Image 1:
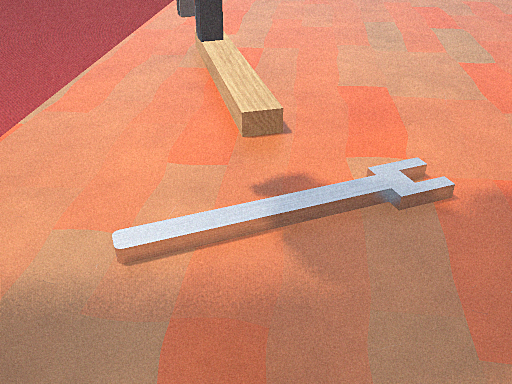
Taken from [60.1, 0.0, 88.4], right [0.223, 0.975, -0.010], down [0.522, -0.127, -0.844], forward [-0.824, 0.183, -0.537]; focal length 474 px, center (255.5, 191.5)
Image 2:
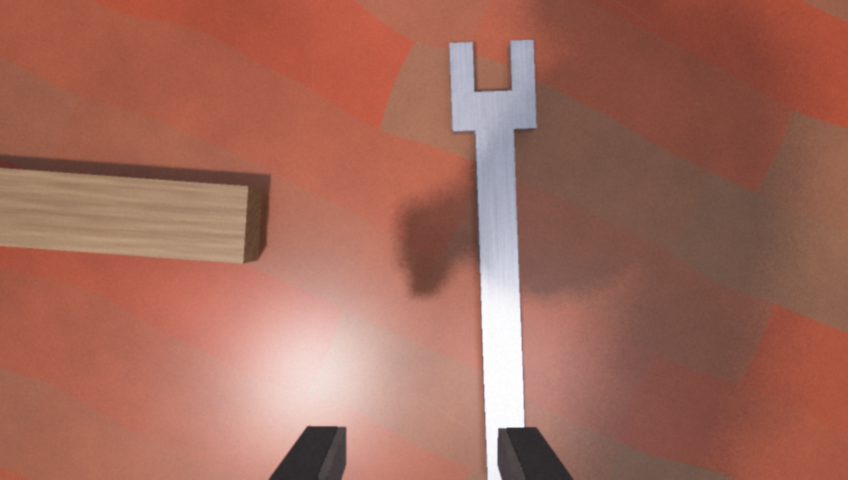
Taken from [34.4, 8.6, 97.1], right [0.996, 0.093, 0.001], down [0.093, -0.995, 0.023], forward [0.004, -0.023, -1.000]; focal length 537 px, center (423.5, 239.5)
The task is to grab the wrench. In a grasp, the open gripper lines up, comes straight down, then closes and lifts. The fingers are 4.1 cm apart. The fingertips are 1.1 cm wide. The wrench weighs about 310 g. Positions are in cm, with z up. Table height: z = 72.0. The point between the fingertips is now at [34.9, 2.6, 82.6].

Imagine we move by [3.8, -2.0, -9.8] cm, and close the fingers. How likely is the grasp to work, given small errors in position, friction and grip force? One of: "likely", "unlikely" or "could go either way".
could go either way

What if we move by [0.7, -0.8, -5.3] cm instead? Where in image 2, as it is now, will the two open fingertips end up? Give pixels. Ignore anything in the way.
[383, 410] and [493, 411]

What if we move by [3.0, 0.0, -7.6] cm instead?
[444, 377] and [542, 377]

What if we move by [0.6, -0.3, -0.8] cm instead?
[371, 446] and [513, 447]
